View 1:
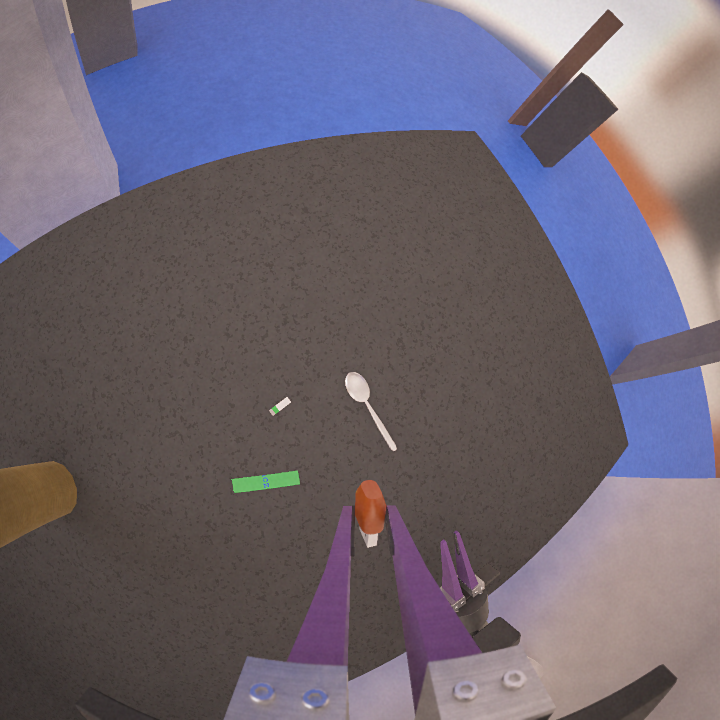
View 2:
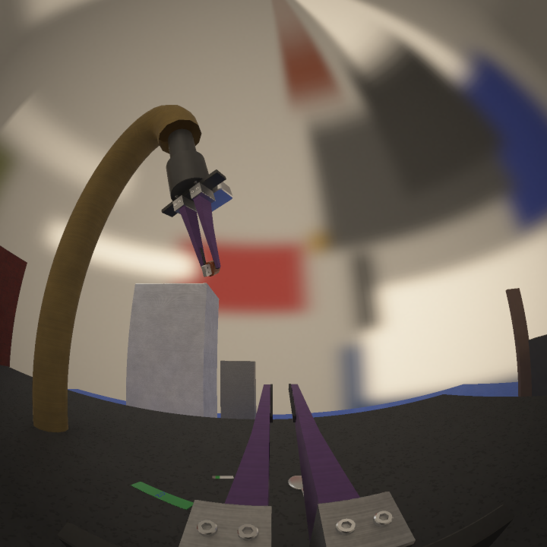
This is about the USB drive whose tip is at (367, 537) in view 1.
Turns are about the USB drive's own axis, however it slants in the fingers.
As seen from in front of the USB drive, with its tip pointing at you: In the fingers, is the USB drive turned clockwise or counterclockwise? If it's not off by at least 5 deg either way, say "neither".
clockwise
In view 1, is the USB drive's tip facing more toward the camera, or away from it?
away
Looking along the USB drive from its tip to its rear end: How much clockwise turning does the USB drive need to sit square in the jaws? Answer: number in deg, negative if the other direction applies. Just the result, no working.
-17
